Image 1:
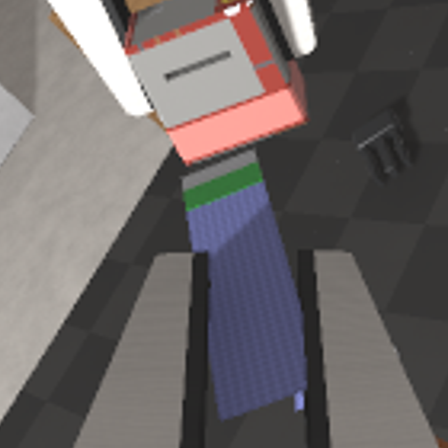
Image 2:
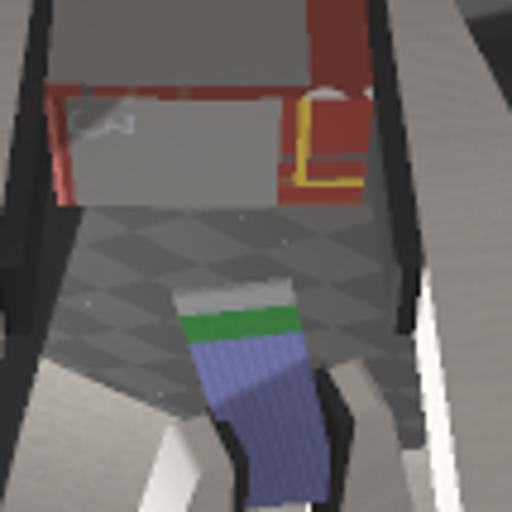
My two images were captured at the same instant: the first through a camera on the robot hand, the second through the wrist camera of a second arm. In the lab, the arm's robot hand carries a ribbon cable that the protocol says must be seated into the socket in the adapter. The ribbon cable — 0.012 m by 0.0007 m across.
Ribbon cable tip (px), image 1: (218, 165)
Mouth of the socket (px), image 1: (198, 66)
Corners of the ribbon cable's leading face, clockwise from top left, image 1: (181, 178), (253, 148), (255, 152), (183, 181)
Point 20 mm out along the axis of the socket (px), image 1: (193, 123)
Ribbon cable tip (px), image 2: (231, 288)
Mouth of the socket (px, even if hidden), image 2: (195, 137)
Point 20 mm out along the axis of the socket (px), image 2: (196, 255)
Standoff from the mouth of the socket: 30.8 mm
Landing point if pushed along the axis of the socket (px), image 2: (235, 113)
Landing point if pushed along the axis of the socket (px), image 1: (222, 71)
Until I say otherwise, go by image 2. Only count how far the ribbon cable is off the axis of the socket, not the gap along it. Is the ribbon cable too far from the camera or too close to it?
Too far from the camera, by 2.7 mm.
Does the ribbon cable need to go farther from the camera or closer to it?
Closer to the camera, by 2.7 mm.
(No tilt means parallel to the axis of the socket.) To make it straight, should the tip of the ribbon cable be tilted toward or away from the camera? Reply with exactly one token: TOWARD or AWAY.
TOWARD
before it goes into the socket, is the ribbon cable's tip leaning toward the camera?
no
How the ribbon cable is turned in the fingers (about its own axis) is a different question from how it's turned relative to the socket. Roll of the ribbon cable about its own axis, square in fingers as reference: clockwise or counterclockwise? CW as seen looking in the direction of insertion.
Counterclockwise
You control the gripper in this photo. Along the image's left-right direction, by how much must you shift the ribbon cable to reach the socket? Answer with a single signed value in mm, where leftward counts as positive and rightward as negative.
+3.4 mm
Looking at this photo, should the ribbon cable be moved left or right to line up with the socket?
It should be moved left.
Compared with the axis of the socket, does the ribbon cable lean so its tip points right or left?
Left
